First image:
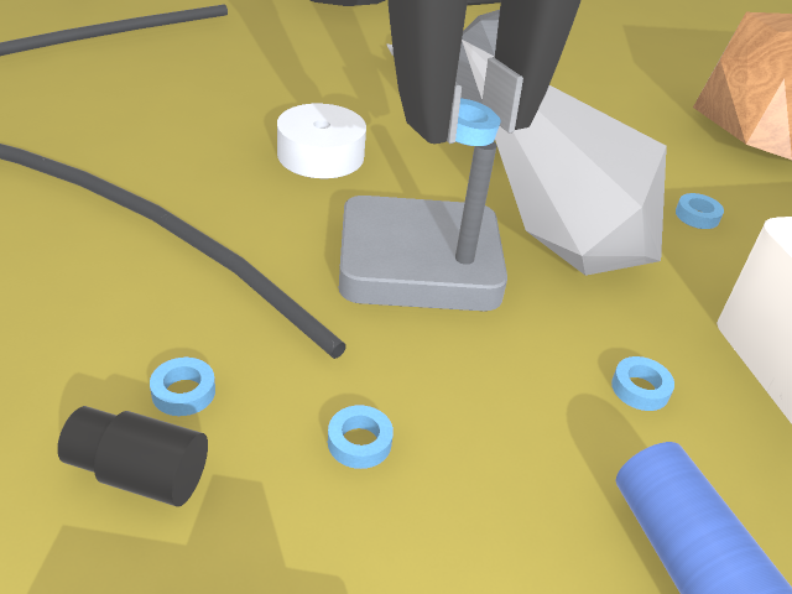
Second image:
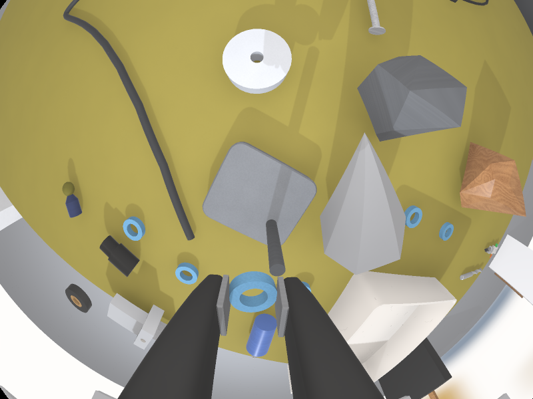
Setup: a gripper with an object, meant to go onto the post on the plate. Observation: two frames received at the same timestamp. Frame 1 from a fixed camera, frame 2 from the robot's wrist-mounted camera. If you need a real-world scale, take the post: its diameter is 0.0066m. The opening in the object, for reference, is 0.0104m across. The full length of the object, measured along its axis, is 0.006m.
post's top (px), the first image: (485, 144)
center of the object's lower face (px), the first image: (465, 130)
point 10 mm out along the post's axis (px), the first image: (491, 114)
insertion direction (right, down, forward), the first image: [-0.09, 0.76, 0.64]
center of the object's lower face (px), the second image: (252, 287)
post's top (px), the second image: (277, 270)
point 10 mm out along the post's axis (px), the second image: (279, 286)
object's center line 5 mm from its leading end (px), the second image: (253, 297)
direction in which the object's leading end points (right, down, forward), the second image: [-0.18, -0.36, 0.91]
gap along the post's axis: 7.9 mm
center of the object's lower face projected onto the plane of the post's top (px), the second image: (252, 274)
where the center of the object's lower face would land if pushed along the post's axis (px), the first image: (461, 154)

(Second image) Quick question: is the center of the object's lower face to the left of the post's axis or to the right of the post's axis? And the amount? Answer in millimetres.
left, 10.5 mm

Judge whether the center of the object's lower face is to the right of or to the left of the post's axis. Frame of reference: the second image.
left

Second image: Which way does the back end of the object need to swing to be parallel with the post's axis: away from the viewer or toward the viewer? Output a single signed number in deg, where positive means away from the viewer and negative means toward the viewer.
-3.3

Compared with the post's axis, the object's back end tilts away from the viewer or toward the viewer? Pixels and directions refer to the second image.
away

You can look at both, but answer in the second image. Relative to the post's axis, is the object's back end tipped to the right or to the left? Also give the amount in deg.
right, 7.2 deg

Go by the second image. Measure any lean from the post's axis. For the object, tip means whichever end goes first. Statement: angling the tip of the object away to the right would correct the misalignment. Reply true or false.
true

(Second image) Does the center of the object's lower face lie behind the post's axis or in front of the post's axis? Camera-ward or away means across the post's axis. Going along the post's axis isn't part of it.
behind

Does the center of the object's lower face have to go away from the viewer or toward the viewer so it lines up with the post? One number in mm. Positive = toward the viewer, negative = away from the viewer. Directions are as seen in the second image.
+1.8

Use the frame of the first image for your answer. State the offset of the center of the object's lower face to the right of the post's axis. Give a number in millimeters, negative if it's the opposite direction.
-6.7

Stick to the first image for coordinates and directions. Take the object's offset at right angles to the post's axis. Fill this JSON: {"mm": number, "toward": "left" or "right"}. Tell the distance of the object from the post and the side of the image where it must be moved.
{"mm": 6.7, "toward": "right"}
